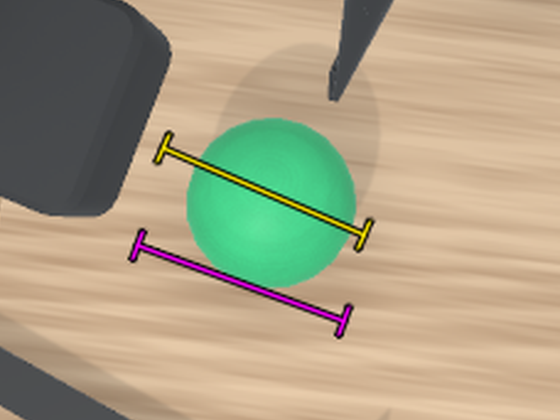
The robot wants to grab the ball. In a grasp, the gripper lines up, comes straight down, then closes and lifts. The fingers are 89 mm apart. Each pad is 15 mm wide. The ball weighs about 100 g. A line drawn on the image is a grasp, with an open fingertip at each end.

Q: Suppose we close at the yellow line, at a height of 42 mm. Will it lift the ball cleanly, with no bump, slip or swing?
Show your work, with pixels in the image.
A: Open fingertips: [163, 148] and [364, 234]
Way in: clear.
The fingers overlap it by 27 mm from their tips.
Width at the pads: 67 mm
Once gripped, the pads press on it about 10° from head-on.
Weight: about 100 g
Center of mass: [271, 203], 2 mm horizontally from the middle of where it's gripped
The pads can hold that.
Answer: Yes
